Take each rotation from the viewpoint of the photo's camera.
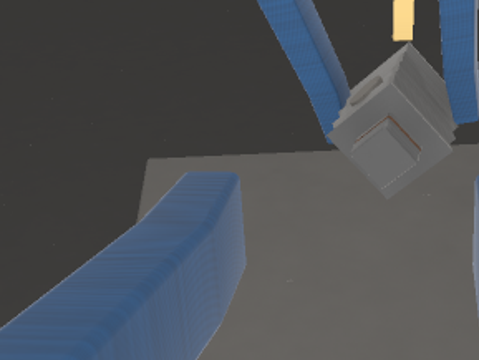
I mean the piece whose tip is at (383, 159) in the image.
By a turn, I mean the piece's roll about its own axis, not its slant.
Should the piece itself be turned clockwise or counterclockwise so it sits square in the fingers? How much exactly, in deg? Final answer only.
clockwise, 29°

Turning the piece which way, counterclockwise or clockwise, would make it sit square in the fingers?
clockwise
